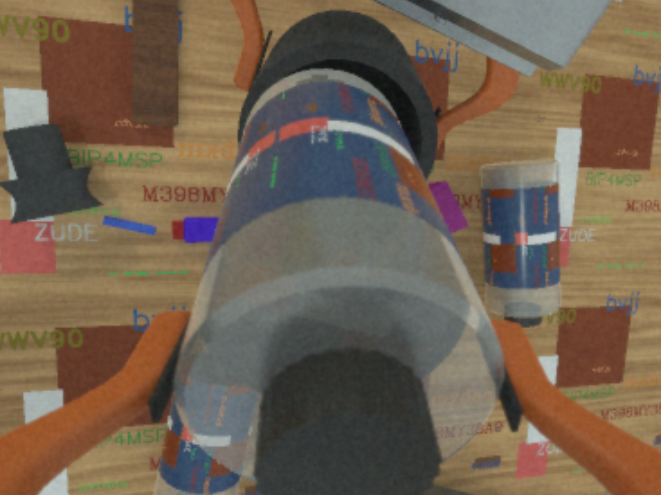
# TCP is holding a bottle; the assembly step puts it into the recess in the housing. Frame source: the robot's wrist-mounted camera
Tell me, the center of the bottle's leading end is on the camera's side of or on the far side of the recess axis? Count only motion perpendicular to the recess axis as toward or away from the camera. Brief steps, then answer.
Leading end at [323, 148], recess at [338, 146]
Gap along the axis ≈ 7.6 mm
Pushed straight in, it lands at [324, 140]
Its miss has a component of 5.2 px towards the camera
Scale that way ≈ 2.54 px/mm
Offset = 5.2 / 2.54 = 2.0 mm
So: Camera's side
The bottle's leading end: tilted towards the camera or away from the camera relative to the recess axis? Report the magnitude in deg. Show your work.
Leading end at [323, 148]
50 mm back along its center line: [329, 218]
If it were straight, that would be at [317, 217]
The difference has a component of 0.2 px away from the camera
At about 3.14 px/mm, that's 0.2 / 3.14 = 0.1 mm
Its rear end leans asin(0.1 / 50) = 0° that way
So: 0°
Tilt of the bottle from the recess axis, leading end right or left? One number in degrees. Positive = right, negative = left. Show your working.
Leading end at [323, 148]
50 mm back along its center line: [329, 218]
If it were straight, that would be at [317, 217]
The difference has a component of 11.6 px right
At about 3.63 px/mm, that's 11.6 / 3.63 = 3.2 mm
Its rear end leans asin(3.2 / 50) = 4° that way, so its leading end points left
So: -4
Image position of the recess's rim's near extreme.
[343, 59]
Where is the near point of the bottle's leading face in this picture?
[327, 73]
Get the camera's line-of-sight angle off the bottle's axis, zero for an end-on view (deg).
22°
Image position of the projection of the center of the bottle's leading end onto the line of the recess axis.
[338, 154]
